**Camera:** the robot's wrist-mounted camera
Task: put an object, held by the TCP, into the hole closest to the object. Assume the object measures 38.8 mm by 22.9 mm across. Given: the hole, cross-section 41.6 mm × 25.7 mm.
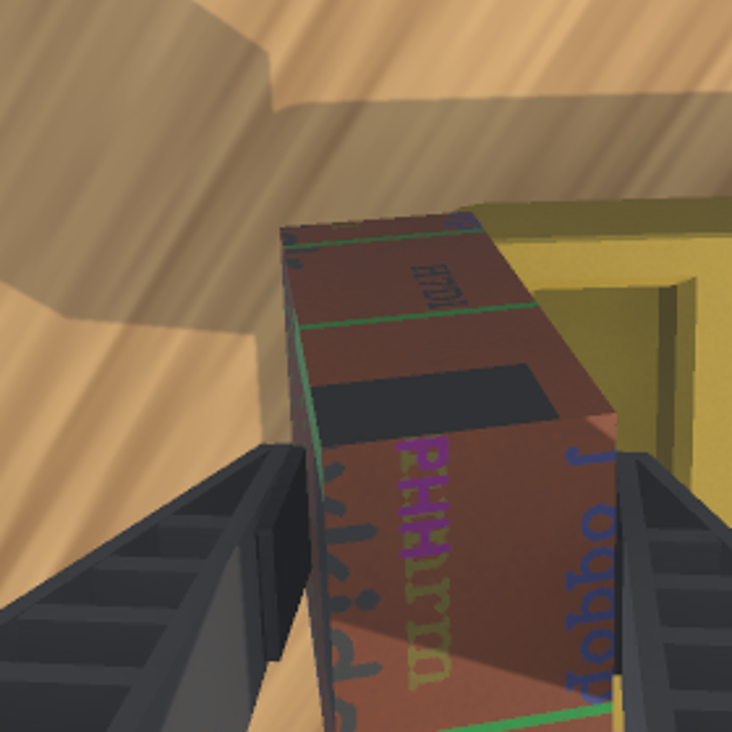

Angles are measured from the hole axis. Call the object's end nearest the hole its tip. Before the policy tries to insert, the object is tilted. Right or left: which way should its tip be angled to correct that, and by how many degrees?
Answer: Right, 10 degrees

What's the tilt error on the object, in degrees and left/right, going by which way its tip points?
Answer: 10° left

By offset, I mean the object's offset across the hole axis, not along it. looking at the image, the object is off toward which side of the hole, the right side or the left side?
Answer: the left side

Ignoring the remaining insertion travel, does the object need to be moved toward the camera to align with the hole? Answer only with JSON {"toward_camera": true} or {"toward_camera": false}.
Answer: {"toward_camera": false}

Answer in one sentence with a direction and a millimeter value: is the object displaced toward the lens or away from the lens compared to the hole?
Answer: It is displaced 15 mm toward the lens.

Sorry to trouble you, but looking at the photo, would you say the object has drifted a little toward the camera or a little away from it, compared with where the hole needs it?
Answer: toward
